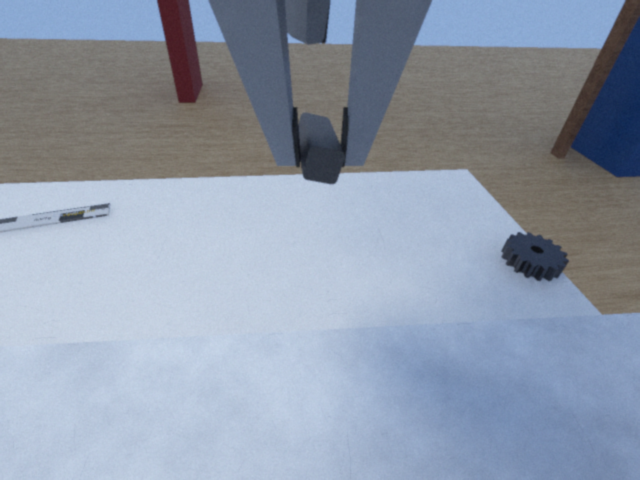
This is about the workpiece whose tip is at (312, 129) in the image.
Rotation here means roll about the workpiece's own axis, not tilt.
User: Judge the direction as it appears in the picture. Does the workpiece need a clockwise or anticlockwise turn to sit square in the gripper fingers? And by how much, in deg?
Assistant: 15 deg anticlockwise

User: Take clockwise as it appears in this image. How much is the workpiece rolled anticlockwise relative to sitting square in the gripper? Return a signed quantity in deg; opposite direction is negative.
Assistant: -15

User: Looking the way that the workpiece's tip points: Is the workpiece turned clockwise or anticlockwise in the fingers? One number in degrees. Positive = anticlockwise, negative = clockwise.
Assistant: -15
